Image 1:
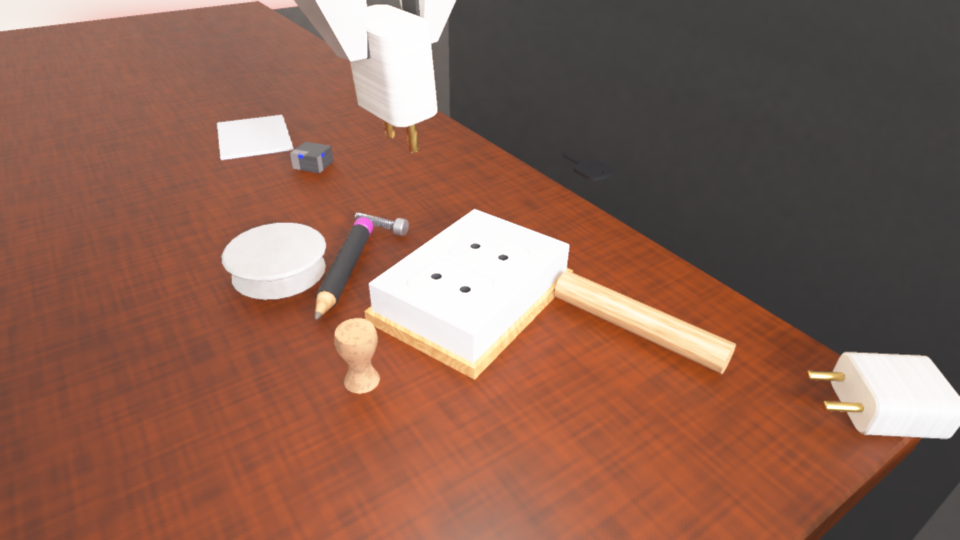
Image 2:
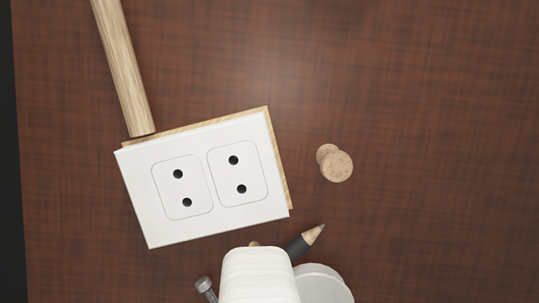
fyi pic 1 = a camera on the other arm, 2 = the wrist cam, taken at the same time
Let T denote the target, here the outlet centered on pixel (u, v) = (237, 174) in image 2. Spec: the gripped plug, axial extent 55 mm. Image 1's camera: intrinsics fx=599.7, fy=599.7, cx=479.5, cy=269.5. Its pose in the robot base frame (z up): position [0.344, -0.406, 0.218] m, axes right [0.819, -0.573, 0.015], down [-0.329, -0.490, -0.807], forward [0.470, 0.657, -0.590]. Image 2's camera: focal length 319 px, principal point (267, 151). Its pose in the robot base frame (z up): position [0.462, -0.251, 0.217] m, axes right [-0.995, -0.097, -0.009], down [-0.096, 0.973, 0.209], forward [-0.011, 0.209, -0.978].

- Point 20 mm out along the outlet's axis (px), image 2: (233, 184)
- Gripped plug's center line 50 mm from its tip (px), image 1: (385, 30)

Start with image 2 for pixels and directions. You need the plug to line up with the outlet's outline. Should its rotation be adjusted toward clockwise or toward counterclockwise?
It should be adjusted toward counterclockwise.
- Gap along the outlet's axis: 76.6 mm

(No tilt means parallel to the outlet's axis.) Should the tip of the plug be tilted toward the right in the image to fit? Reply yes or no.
yes
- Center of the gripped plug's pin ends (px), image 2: (254, 268)
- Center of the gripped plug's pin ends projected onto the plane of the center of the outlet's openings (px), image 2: (260, 199)
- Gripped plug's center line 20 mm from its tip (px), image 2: (256, 301)
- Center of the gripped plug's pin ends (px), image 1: (402, 143)
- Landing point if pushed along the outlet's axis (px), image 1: (411, 278)
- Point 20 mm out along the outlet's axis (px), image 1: (450, 251)
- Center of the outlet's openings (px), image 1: (450, 282)

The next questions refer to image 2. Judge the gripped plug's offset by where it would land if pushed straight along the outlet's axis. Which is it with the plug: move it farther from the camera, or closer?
Move it closer to the camera, 12.5 mm.

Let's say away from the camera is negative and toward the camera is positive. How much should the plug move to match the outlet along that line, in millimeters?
+12.5 mm
